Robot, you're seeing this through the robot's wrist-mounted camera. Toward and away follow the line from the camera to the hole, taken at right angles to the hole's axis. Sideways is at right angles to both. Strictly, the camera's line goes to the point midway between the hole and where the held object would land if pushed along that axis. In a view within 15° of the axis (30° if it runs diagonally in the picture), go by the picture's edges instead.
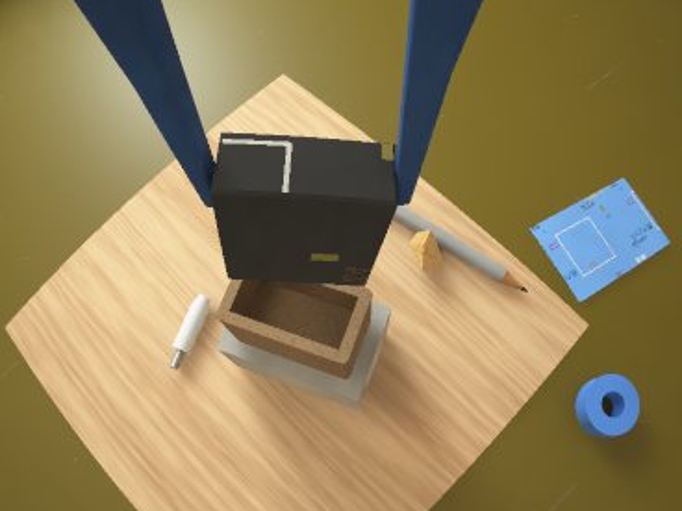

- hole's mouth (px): [293, 304]
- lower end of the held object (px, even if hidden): [298, 257]
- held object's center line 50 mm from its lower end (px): [306, 165]
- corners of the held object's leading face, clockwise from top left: [236, 231], [362, 239], [361, 284], [231, 277]
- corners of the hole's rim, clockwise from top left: [250, 261], [358, 297], [338, 349], [228, 311]
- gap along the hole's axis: 46.8 mm
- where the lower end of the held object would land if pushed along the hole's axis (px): [311, 302]
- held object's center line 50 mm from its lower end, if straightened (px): [273, 174]
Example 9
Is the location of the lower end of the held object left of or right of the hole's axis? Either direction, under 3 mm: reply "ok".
right
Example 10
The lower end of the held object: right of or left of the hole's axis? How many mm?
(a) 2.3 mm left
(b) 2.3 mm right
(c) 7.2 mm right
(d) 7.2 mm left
c
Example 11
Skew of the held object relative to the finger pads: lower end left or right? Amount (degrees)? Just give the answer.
left, 8°
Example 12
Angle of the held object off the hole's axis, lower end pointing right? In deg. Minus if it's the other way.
-9
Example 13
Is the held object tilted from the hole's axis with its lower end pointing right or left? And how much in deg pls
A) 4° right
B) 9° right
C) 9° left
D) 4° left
C
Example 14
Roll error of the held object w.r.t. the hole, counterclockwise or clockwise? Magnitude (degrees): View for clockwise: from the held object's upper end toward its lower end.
counterclockwise, 19°
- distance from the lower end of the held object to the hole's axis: 7.5 mm
